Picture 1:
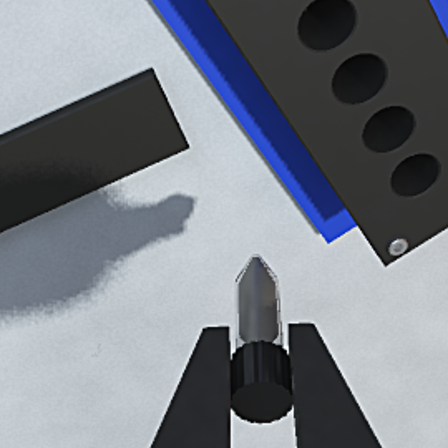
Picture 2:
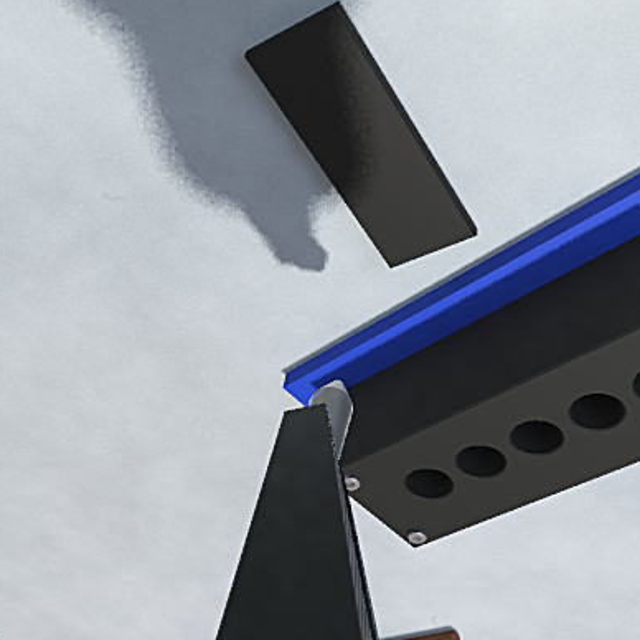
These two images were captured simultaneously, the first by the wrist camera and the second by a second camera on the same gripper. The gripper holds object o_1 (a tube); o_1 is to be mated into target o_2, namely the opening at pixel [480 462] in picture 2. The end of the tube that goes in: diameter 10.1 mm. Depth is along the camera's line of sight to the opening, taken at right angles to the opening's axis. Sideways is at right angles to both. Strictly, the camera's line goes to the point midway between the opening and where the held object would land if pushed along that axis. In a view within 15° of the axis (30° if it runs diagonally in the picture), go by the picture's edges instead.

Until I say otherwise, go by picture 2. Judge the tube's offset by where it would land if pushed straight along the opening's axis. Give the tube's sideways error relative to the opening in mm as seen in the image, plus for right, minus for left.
-36 mm
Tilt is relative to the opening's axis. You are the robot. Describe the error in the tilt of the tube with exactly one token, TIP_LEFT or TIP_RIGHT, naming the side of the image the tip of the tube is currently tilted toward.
TIP_RIGHT
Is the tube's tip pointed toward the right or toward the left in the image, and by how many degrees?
Toward the right, 3°
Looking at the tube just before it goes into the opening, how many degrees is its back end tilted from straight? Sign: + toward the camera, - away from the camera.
+14°
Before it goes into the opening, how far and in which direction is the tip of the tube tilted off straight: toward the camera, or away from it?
14° away from the camera
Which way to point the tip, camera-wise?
Toward the camera.
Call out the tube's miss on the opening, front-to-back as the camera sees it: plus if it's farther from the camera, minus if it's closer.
-24 mm
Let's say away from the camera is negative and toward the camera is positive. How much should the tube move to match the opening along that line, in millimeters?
-24 mm
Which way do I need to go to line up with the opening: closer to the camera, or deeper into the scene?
Deeper into the scene.
